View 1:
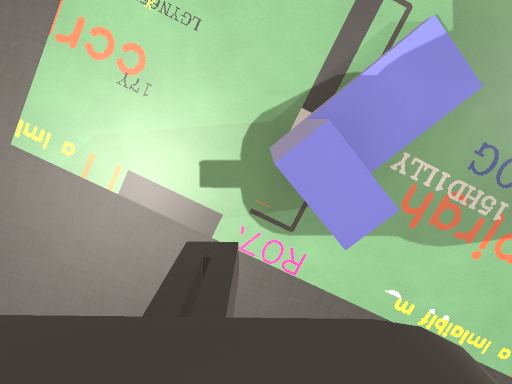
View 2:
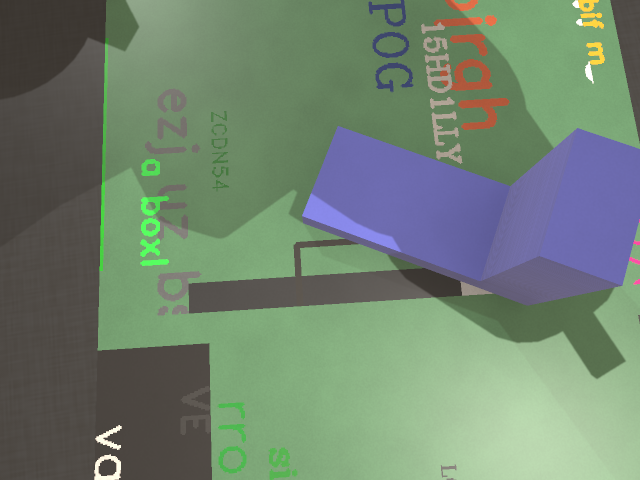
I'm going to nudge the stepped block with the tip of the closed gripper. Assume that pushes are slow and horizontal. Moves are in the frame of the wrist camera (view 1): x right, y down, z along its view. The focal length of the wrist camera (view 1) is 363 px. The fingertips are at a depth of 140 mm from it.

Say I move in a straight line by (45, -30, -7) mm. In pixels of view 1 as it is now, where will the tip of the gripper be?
(334, 180)

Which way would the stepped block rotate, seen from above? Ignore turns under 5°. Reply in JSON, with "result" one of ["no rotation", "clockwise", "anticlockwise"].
{"result": "no rotation"}
